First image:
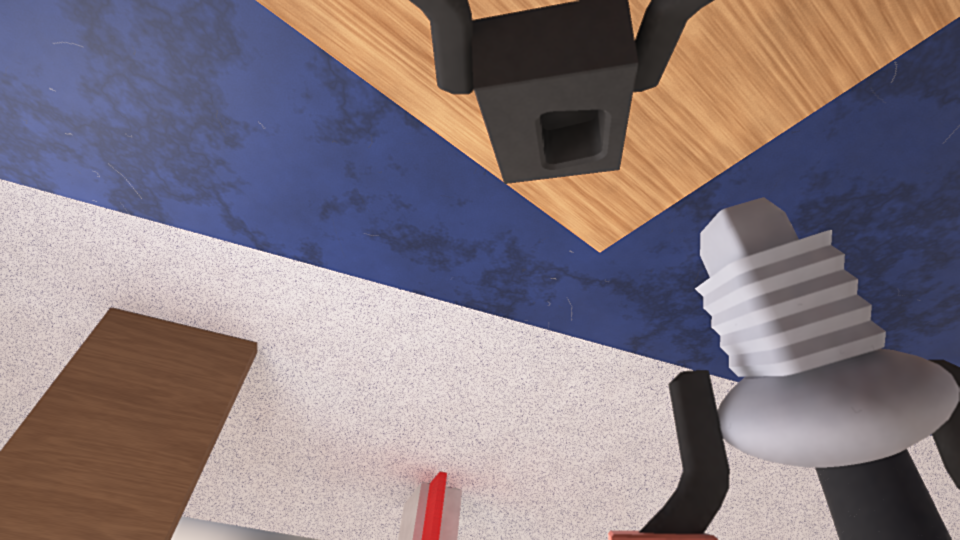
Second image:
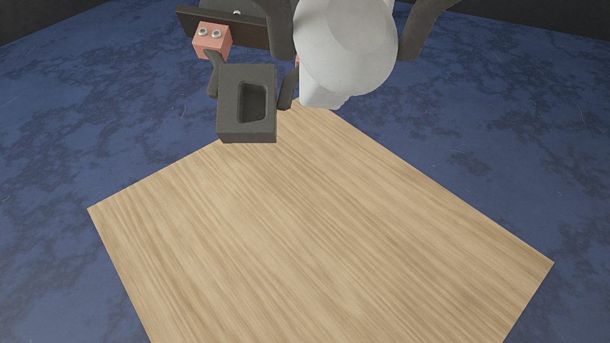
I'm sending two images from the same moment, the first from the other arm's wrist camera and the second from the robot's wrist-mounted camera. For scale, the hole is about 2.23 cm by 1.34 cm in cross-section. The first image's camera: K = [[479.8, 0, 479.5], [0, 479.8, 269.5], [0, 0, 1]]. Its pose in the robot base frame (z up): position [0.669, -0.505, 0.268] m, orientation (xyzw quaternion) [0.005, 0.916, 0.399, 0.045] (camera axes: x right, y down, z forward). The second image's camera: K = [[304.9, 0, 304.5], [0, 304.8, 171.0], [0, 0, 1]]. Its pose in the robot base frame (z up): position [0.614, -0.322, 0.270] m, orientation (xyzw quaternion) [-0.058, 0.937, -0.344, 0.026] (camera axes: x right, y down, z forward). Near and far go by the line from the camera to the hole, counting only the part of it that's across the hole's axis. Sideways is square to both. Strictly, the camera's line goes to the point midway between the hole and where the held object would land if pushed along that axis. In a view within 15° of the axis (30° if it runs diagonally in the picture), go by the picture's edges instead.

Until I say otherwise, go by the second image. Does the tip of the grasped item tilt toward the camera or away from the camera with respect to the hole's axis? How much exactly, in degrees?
5 degrees away

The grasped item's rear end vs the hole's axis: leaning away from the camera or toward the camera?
toward

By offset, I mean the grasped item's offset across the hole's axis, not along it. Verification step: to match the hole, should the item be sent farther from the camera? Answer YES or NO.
YES

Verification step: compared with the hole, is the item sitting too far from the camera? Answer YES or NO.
NO
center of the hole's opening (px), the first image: x=573, y=141
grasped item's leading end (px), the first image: x=731, y=215
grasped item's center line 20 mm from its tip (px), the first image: x=775, y=308
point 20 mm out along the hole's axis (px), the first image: x=582, y=225
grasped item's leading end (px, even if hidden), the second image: x=312, y=86
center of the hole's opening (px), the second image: x=252, y=101
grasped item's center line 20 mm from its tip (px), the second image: x=327, y=64
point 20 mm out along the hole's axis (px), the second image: x=246, y=81
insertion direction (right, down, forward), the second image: [-0.02, 0.24, 0.97]
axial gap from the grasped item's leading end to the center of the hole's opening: 20.2 mm
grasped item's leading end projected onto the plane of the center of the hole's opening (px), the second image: x=310, y=106
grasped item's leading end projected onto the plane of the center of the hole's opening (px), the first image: x=714, y=129

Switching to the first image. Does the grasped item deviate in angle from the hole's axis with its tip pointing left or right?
left

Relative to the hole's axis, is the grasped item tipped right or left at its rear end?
right

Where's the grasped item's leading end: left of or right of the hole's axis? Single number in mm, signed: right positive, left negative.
28.7

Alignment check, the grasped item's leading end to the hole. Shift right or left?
left

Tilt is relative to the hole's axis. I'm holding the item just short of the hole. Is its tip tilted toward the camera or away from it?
Toward the camera.

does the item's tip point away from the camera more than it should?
no
